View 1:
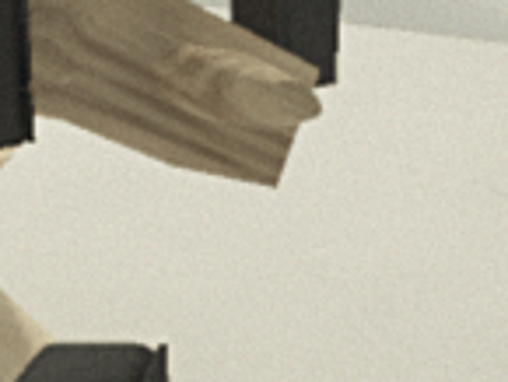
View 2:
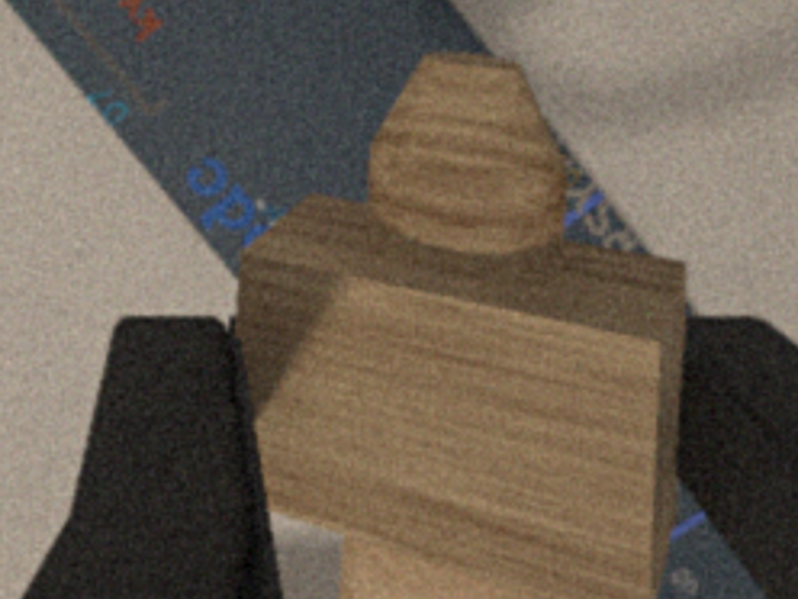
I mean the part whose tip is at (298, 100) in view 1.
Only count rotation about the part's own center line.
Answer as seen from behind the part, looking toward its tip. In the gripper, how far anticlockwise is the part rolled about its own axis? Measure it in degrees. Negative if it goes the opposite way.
29
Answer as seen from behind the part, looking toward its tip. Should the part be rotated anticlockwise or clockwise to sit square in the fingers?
clockwise
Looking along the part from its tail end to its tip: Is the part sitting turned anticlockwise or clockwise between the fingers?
anticlockwise
